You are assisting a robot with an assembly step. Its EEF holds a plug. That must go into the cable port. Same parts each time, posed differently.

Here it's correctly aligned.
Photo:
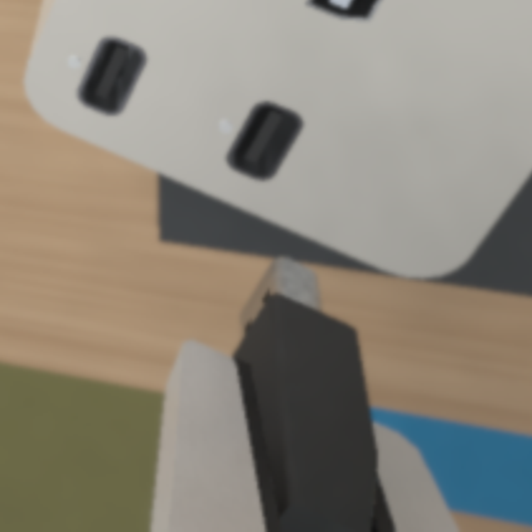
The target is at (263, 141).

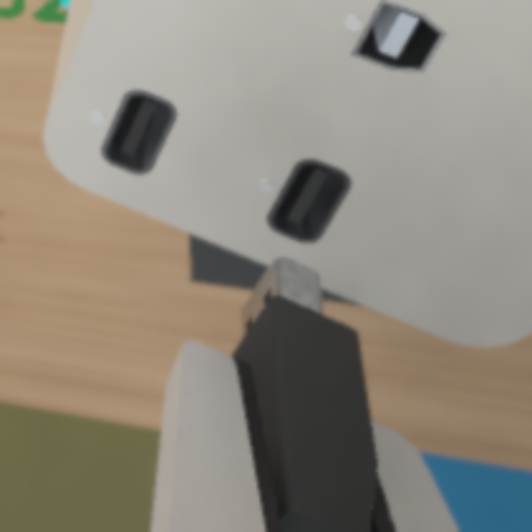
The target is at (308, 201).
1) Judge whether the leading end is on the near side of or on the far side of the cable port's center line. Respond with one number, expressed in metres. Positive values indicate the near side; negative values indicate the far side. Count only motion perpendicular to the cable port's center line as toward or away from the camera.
-0.001
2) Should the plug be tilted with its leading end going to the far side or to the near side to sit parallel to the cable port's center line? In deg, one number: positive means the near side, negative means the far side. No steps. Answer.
-2
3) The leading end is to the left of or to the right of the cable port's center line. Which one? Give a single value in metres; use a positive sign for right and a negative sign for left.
-0.005
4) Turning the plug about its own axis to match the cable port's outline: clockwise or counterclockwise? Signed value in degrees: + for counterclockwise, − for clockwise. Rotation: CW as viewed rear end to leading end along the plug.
+2
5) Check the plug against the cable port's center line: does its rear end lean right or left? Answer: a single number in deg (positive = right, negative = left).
-1
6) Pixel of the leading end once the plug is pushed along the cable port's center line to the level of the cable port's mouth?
(271, 202)

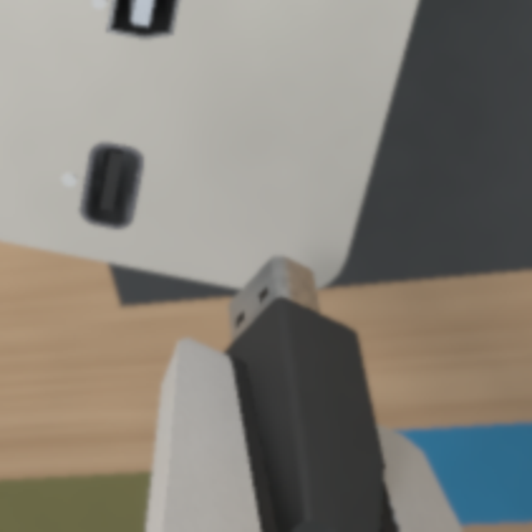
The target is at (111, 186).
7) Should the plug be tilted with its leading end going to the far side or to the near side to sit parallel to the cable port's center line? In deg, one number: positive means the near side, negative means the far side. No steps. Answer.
-6
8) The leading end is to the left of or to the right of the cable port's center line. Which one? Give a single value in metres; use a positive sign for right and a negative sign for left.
+0.019
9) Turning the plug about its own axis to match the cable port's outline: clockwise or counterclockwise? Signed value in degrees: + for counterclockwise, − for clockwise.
+18
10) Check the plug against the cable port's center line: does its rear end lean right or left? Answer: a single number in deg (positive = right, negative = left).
-3
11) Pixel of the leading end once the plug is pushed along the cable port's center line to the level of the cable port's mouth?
(253, 199)

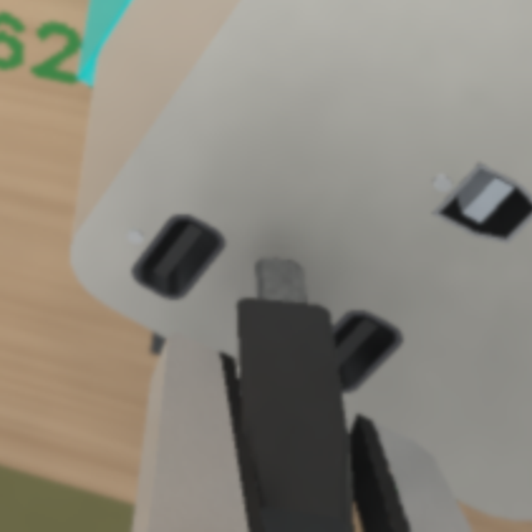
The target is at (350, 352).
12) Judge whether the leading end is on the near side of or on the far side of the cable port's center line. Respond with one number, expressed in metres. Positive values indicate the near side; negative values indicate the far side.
+0.010
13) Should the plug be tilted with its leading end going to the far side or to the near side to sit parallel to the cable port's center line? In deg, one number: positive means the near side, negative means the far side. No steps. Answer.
0
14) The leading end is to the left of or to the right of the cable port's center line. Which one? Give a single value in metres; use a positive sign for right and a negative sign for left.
-0.007
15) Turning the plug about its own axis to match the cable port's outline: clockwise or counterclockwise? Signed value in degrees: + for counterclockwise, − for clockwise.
-33
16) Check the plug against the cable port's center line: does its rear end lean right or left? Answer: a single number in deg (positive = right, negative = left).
0
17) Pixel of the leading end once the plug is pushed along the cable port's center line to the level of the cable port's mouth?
(280, 286)

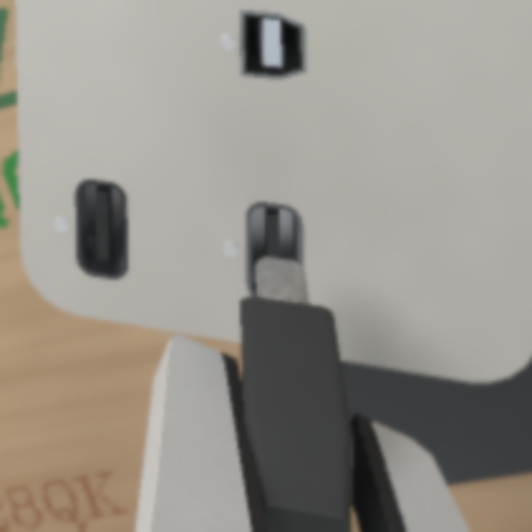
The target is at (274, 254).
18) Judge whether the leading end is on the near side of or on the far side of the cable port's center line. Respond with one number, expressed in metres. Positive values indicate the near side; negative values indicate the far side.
+0.005
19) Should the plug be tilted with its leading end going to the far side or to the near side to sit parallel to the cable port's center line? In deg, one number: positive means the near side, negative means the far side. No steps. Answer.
-14
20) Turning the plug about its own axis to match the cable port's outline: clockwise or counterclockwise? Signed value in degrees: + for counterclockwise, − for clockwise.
-2
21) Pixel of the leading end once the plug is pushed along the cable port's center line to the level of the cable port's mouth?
(272, 219)

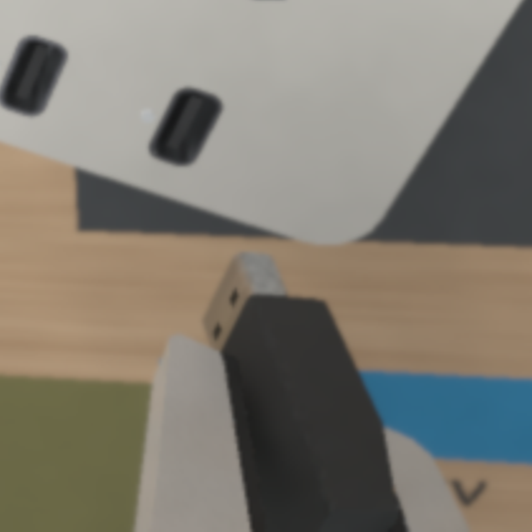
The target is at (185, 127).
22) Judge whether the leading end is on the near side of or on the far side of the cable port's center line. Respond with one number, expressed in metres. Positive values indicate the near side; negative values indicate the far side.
-0.002
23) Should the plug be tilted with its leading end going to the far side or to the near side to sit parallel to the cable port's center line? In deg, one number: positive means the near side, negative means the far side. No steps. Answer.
-3
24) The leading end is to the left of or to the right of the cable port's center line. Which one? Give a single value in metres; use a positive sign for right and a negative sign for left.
+0.004
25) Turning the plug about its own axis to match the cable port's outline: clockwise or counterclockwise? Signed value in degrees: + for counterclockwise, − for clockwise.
-1
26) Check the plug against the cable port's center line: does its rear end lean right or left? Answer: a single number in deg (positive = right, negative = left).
+12
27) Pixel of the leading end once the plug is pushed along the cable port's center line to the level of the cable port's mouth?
(211, 137)

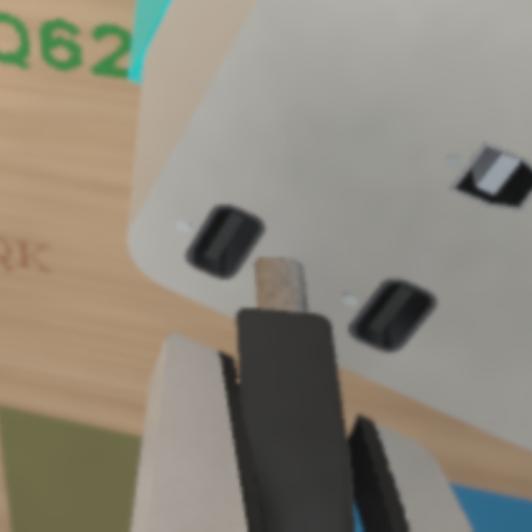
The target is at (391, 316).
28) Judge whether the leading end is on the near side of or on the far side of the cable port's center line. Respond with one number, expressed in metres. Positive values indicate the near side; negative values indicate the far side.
+0.020
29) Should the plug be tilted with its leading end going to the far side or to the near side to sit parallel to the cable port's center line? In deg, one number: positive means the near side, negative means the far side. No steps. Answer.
-7
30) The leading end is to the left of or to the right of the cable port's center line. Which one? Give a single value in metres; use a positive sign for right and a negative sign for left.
-0.013
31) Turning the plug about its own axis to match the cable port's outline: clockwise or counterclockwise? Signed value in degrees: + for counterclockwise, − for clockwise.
-27
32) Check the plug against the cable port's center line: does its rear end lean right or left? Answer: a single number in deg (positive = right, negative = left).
+1
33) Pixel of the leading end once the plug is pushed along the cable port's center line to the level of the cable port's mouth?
(275, 200)
